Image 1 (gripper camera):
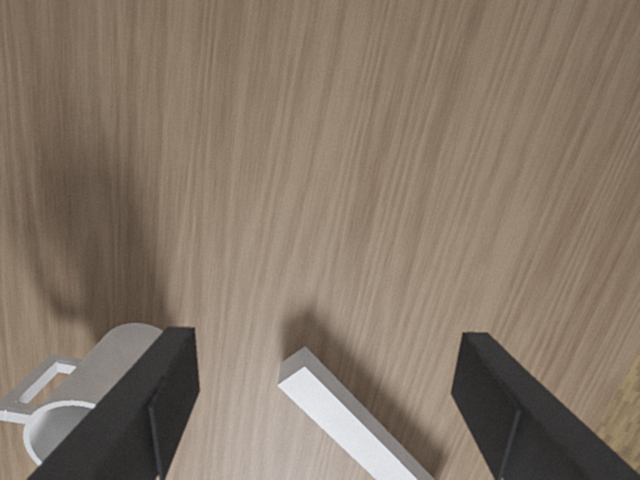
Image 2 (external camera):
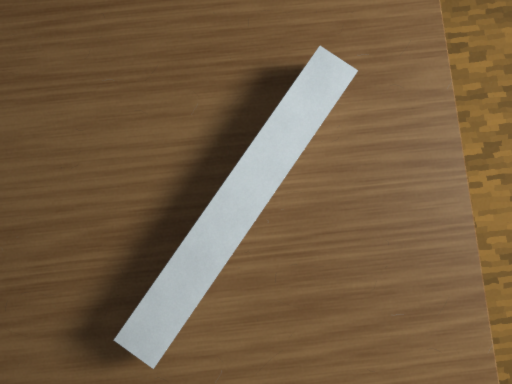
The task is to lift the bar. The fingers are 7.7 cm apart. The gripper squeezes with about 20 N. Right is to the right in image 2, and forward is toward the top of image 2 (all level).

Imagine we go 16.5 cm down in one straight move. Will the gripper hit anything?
No
